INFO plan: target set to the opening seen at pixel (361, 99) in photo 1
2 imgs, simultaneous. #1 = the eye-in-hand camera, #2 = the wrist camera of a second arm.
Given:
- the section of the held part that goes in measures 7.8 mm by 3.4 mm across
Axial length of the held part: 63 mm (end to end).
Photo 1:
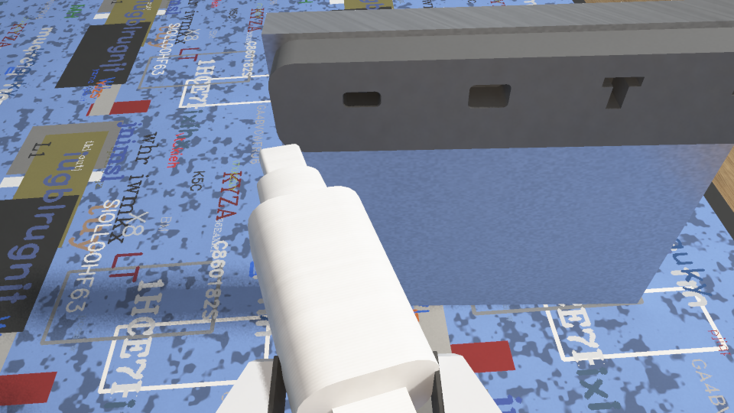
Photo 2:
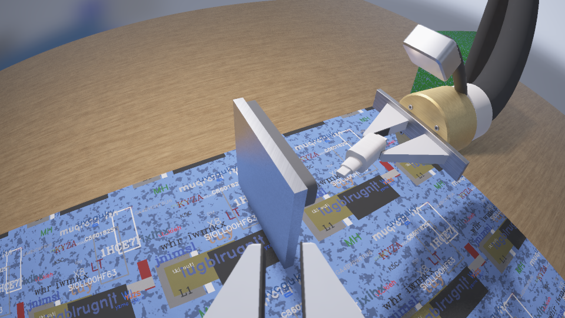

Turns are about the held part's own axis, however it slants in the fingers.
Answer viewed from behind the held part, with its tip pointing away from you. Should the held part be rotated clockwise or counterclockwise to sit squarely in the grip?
Counterclockwise
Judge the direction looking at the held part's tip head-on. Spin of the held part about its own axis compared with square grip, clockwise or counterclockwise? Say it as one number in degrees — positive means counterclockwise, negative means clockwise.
6
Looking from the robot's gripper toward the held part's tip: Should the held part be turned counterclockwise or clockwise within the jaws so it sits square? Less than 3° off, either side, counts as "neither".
Counterclockwise
